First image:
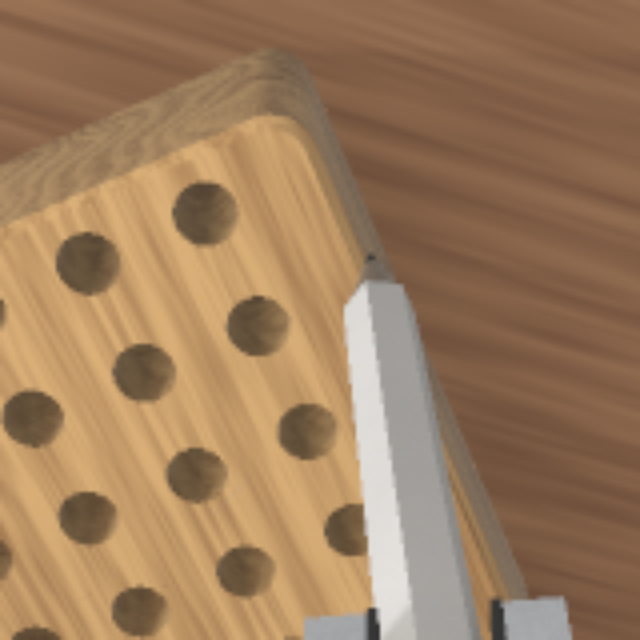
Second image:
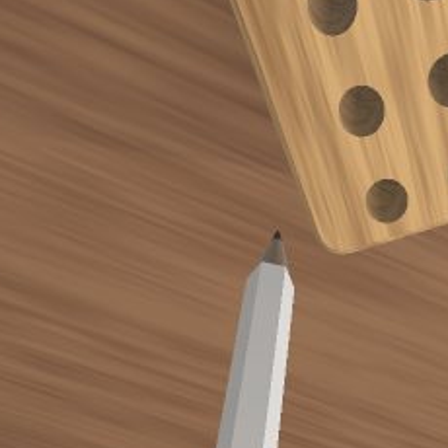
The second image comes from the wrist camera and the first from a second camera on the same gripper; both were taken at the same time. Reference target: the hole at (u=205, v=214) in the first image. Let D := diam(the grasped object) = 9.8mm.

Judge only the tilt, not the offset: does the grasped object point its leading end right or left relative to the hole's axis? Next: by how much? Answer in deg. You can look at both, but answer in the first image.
0.0 degrees
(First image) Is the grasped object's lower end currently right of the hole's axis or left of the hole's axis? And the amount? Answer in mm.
right, 25 mm
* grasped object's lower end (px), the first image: x=370, y=257
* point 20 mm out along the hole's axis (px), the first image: x=201, y=257
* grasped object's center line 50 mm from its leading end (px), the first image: x=392, y=397
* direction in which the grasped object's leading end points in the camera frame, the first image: [-0.01, -0.49, 0.87]
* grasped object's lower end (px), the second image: x=277, y=233
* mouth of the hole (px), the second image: x=386, y=201
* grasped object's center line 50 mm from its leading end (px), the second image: x=259, y=361
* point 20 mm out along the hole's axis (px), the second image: x=388, y=241
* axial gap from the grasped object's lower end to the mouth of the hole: 21 mm
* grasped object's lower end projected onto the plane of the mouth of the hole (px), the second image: x=284, y=191
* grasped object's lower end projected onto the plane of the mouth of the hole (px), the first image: x=363, y=212
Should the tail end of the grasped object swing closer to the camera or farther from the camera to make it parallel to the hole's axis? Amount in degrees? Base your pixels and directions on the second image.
0.0 degrees
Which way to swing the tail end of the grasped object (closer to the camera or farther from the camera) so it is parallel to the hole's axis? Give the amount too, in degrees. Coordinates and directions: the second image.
0.0 degrees
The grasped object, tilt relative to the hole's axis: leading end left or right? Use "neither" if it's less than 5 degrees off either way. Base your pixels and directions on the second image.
neither
